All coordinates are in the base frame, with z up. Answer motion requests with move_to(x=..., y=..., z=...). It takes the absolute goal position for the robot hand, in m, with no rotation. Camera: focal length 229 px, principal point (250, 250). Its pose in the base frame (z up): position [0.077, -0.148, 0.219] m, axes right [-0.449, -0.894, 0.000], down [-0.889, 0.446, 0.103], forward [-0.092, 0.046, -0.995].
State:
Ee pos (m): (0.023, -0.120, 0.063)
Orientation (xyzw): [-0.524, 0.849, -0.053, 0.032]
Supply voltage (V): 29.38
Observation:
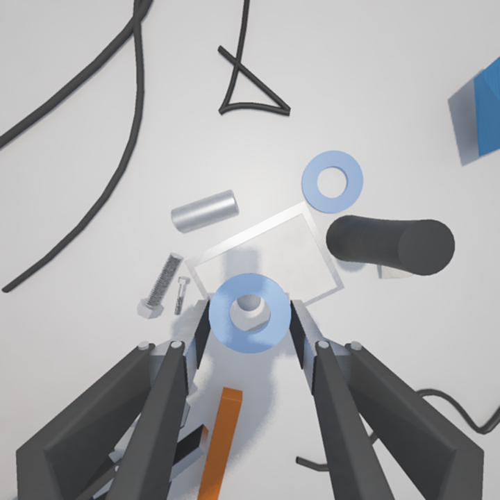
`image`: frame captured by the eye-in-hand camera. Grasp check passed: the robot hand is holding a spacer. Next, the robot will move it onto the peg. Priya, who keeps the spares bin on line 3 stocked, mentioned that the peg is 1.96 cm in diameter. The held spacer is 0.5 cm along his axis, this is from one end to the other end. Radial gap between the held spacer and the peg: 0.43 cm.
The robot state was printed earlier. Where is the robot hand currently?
(0.023, -0.120, 0.063)
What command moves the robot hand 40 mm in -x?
move_to(x=-0.017, y=-0.120, z=0.063)
